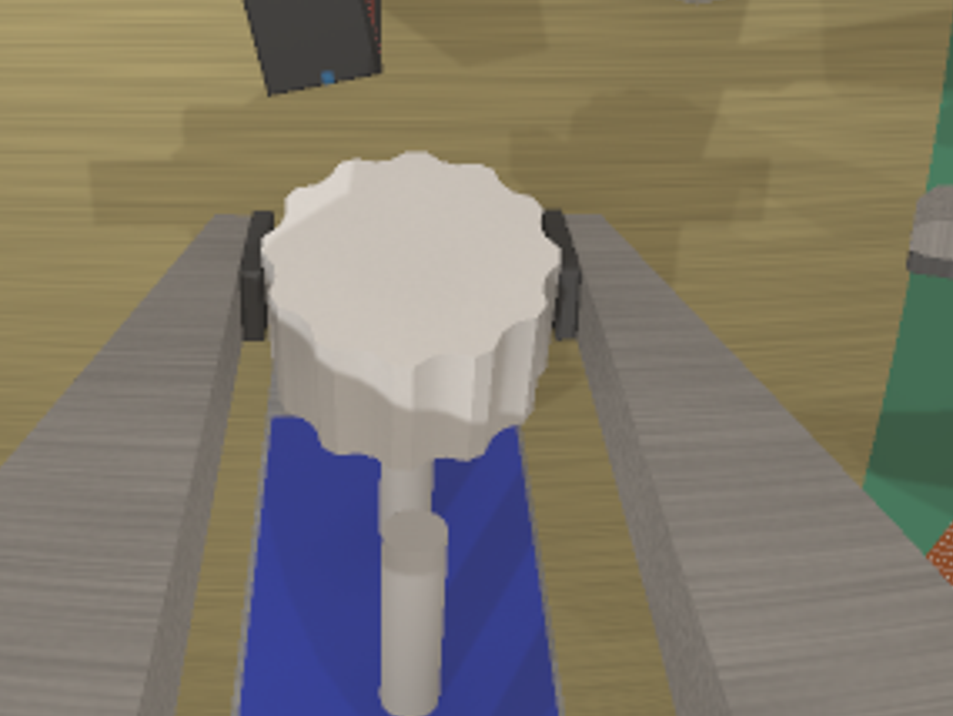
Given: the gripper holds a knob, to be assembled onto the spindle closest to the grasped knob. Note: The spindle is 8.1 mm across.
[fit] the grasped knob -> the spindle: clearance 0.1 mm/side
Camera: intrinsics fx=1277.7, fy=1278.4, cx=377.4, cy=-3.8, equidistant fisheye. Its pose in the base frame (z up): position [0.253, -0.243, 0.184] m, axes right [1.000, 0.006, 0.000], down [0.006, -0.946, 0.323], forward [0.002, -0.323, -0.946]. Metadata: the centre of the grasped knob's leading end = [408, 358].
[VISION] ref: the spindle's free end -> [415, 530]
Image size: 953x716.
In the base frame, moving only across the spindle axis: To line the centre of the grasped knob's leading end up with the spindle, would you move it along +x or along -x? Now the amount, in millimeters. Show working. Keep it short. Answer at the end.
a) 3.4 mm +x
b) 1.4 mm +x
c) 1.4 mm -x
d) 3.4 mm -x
Move right ≈ 1.3 mm, along [1.00, 0.00, 0.04]
Move to the far side ≈ 1.7 mm, along [0.04, 0.00, -1.00]
x: 1.3 × 1.0 + 1.7 × 0.04 = 1.4 mm
Final answer: b
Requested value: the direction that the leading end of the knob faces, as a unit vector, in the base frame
[0.01, -0.96, -0.27]
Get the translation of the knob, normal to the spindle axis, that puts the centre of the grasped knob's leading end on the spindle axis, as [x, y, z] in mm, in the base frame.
[1.3, 0.0, -1.7]
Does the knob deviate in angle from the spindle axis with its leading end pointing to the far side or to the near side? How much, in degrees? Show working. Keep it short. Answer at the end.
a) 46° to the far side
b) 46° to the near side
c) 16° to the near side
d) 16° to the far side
If it were straight, the knob would be seen about 55° from end-on
It's seen about 39° from end-on
Its rear end leans 55 - 39 = 16° to the near side, so its leading end points to the far side
Final answer: d
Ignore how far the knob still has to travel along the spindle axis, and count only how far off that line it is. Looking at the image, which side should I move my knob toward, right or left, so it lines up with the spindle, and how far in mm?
Right, 1.3 mm
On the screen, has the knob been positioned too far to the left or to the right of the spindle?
It has been positioned too far to the left.
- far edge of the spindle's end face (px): [415, 509]
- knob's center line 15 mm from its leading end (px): [410, 266]
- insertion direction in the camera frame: [-0.01, 0.95, 0.32]
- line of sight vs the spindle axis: 47°
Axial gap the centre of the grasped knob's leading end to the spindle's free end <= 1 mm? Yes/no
no
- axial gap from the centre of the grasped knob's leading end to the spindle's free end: 27.7 mm
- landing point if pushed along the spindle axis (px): [404, 539]
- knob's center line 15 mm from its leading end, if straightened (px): [411, 242]
